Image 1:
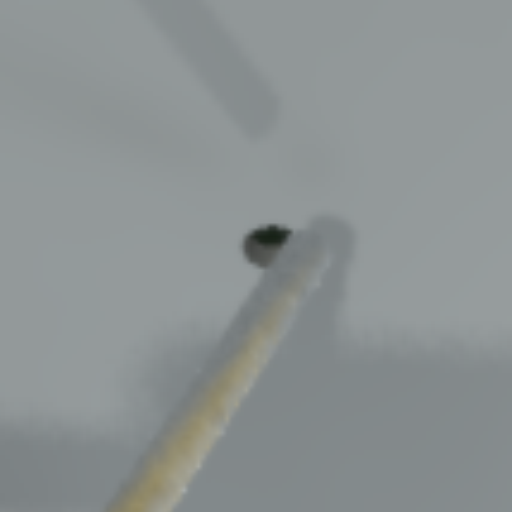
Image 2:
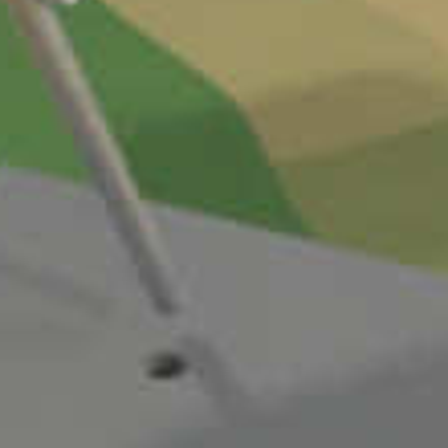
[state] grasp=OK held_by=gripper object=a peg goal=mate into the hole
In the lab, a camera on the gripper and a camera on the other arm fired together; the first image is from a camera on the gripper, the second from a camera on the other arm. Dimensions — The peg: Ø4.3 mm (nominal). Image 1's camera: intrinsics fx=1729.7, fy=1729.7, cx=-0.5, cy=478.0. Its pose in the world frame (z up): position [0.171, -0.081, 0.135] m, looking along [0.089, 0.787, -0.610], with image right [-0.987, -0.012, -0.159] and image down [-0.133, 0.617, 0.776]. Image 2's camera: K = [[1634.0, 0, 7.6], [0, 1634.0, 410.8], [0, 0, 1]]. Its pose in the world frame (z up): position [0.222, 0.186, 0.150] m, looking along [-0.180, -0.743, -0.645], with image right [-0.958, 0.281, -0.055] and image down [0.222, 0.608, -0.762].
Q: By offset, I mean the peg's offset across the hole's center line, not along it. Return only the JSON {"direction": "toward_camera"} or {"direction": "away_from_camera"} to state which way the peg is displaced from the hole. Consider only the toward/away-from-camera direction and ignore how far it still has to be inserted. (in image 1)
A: {"direction": "toward_camera"}
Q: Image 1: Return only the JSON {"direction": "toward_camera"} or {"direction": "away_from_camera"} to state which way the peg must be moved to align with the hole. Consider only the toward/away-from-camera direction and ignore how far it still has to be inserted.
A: {"direction": "away_from_camera"}
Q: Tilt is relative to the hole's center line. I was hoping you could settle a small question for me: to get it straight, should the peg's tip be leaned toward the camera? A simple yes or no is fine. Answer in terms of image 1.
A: Yes
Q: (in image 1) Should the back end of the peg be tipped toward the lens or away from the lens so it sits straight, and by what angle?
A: Away from the lens, 2°
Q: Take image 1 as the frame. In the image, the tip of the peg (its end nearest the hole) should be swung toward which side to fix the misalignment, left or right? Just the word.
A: left
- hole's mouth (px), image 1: (272, 248)
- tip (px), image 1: (309, 250)
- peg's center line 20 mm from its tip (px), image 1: (211, 398)
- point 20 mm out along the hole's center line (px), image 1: (258, 410)
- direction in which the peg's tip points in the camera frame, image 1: [0.50, -0.68, 0.54]
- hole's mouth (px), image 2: (164, 365)
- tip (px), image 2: (170, 303)
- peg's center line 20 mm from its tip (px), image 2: (117, 191)
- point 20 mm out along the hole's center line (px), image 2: (165, 236)
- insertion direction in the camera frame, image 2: [0.06, 0.76, 0.64]
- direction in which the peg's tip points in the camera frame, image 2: [0.39, 0.64, 0.66]
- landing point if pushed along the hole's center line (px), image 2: (170, 336)
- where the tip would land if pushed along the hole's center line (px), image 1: (312, 207)
